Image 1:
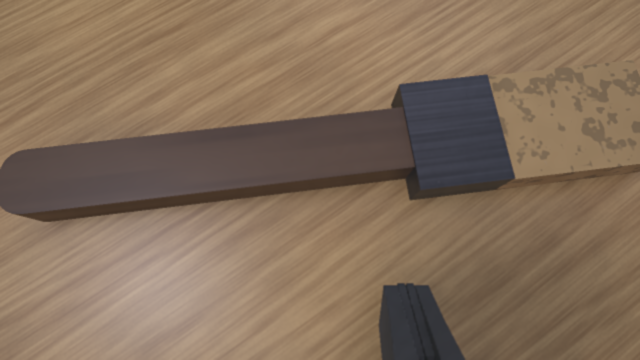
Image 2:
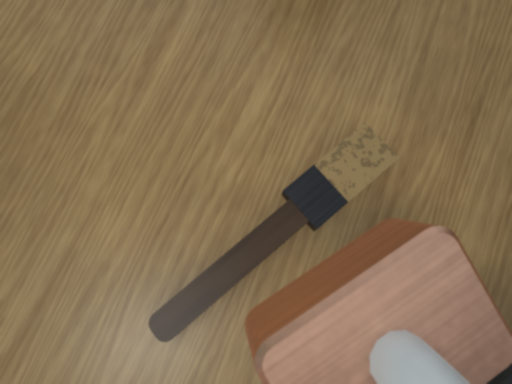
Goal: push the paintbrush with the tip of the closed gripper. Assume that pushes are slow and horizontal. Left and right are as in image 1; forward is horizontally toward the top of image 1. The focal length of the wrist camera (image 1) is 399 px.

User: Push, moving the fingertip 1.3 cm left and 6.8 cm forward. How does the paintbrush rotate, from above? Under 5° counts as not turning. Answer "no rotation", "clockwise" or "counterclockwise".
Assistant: clockwise
